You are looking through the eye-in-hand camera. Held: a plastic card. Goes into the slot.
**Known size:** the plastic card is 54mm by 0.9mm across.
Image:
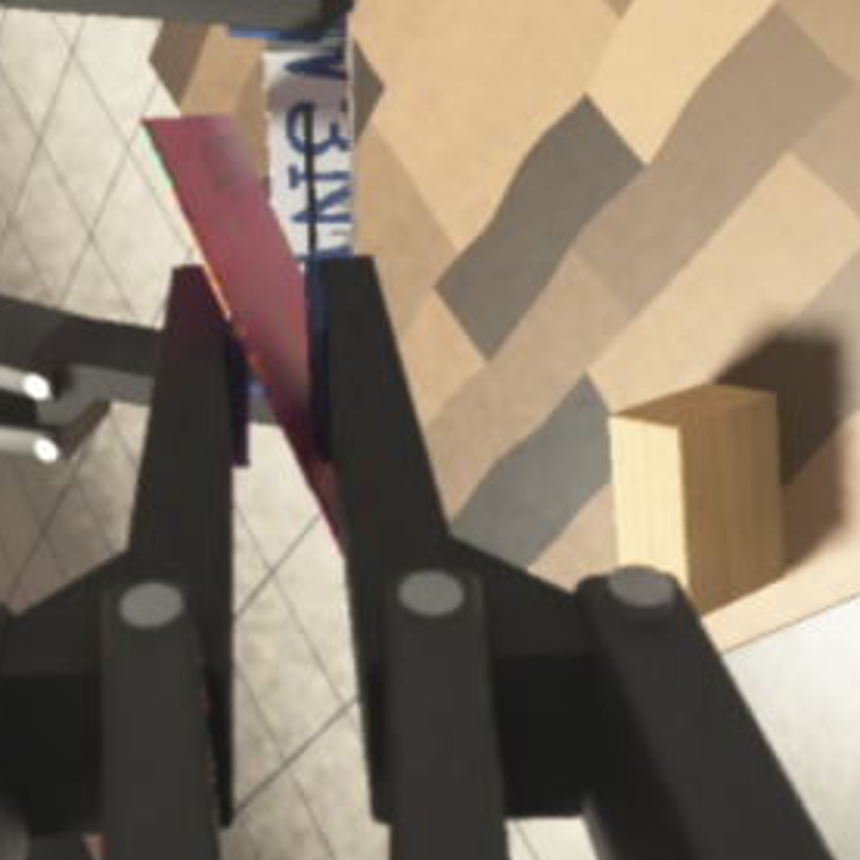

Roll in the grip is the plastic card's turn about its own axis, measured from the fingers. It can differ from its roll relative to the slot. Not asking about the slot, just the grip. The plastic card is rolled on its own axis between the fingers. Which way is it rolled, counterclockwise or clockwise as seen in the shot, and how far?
Counterclockwise, 22°

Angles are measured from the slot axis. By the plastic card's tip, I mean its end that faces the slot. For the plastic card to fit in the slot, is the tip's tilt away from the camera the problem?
Yes

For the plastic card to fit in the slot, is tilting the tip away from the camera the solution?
No

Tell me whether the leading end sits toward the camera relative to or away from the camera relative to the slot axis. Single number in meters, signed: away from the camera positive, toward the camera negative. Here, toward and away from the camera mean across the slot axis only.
-0.0025

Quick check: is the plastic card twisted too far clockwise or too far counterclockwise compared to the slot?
counterclockwise

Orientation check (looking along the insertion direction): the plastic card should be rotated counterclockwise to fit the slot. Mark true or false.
False

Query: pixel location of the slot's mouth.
(313, 256)

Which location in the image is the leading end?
(298, 268)

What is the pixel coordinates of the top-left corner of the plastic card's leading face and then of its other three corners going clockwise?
(228, 123), (233, 121), (367, 412), (362, 414)

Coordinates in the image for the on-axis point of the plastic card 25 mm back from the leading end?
(290, 289)

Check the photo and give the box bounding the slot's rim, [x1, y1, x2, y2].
[302, 106, 323, 390]

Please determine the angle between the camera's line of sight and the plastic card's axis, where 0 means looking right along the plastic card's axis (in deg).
7

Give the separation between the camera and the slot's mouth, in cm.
23.2 cm

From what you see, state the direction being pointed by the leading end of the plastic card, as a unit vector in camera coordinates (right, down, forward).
[0.11, -0.11, 0.99]

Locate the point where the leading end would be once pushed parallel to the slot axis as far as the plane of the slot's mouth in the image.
(301, 241)

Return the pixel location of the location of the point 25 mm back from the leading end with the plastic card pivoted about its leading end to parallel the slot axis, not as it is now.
(289, 352)

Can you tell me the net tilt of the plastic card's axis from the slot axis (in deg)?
22

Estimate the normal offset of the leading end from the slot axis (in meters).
0.0033
